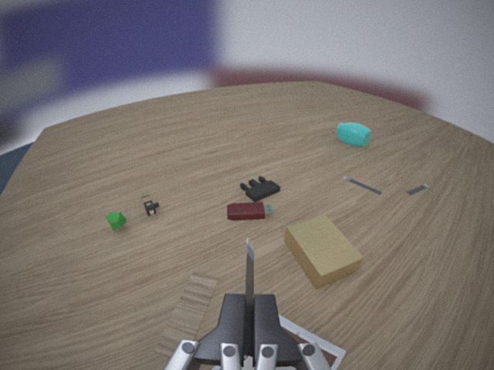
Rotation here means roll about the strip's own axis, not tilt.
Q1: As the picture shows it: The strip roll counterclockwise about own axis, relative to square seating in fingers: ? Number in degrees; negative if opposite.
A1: 23

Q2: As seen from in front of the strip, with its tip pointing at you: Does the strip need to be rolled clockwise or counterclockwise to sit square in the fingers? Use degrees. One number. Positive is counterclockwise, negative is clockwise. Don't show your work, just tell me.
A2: 23

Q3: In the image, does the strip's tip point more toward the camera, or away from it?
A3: Away

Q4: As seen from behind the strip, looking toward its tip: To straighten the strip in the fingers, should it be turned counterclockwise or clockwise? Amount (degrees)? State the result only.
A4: Clockwise, 23°
